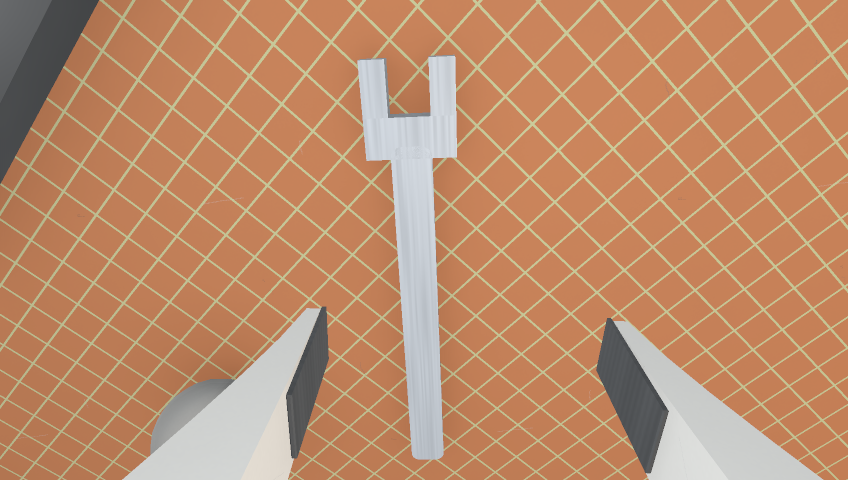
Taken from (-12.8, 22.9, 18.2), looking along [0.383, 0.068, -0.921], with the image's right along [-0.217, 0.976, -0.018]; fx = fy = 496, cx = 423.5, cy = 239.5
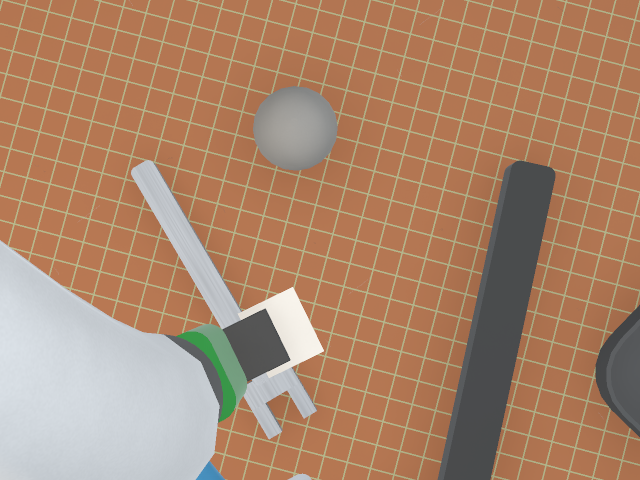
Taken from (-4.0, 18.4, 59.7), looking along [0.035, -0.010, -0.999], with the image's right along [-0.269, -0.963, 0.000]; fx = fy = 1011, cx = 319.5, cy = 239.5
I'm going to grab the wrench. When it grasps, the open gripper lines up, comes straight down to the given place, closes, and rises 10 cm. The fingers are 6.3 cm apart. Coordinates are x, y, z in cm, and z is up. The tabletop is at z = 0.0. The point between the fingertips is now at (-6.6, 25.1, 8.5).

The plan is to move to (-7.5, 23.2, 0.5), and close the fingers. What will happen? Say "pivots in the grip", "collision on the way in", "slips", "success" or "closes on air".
success

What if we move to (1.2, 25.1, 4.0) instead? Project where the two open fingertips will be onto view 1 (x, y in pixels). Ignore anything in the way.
(321, 438) and (489, 445)

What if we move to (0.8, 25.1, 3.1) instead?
(328, 412) and (489, 419)
